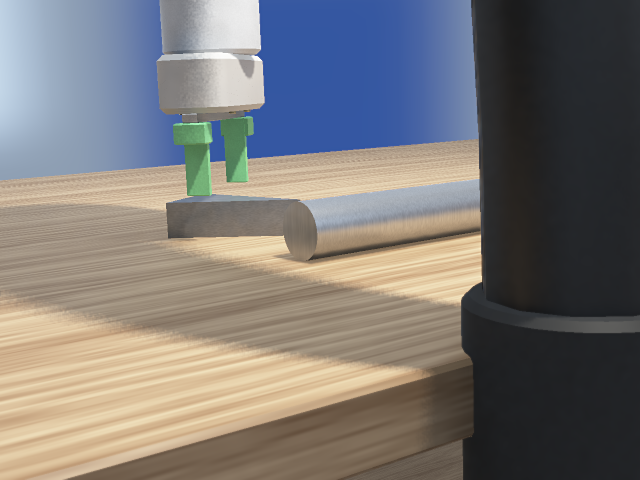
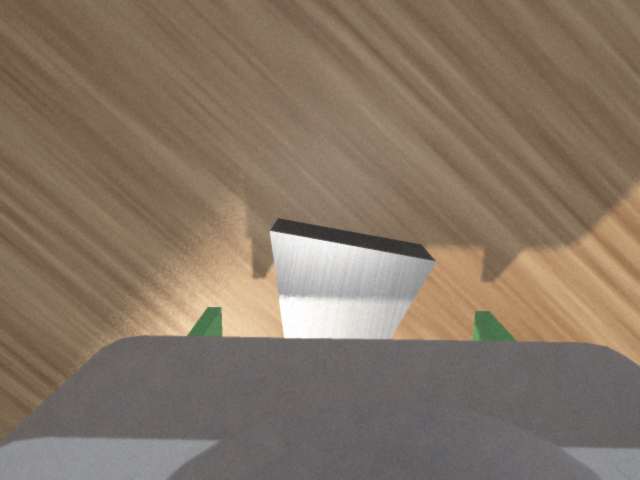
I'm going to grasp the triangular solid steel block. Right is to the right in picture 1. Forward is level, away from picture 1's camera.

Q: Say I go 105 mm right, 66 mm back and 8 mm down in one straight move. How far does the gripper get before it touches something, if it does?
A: About 90 mm
